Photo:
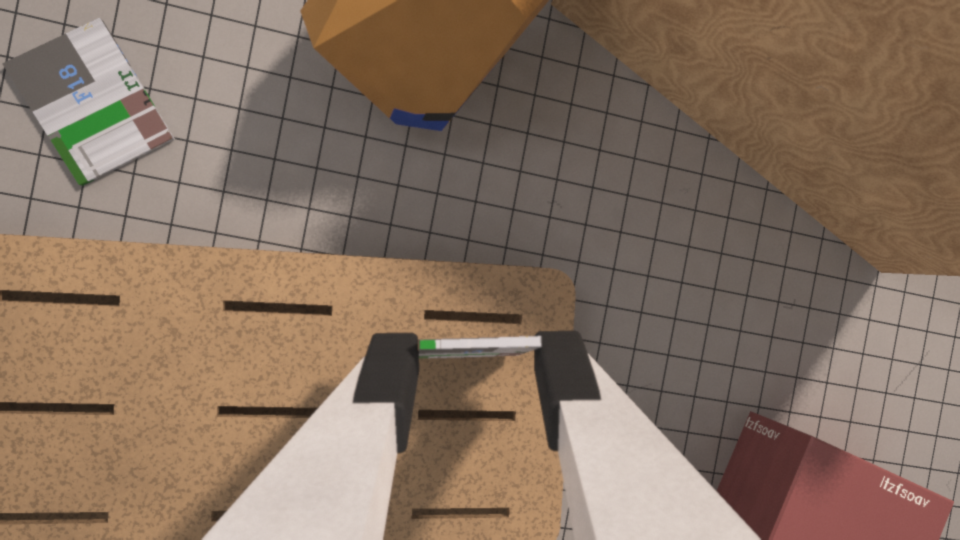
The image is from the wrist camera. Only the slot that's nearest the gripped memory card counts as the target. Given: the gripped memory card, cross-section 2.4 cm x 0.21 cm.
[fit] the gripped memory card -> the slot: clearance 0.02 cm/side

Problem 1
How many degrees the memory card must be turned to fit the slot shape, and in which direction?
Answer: 4° clockwise
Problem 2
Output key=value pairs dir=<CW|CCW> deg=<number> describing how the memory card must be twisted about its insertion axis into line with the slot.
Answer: dir=CW deg=4
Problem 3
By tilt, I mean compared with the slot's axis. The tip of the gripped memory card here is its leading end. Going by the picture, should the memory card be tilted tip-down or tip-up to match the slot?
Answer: tip-up
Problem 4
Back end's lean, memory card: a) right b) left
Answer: b
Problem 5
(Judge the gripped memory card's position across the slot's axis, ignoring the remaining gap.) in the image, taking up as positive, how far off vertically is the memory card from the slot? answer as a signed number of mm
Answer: -8.3 mm
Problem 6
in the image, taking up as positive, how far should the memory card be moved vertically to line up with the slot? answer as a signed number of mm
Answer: +8.3 mm
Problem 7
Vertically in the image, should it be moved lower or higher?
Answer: Higher
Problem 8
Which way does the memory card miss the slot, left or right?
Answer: left
